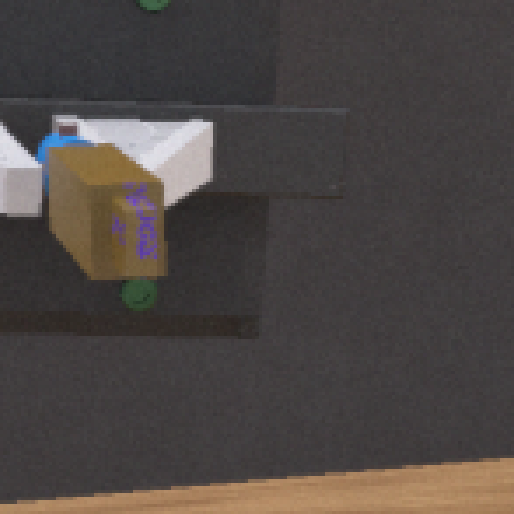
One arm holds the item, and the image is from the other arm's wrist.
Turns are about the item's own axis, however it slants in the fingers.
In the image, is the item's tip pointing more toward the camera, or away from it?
toward

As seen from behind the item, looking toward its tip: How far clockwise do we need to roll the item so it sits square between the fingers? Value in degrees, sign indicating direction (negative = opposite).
-4.7

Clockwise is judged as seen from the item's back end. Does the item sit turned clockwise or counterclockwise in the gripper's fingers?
clockwise

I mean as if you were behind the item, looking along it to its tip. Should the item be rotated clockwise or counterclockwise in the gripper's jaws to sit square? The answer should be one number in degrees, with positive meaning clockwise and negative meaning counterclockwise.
-4.7
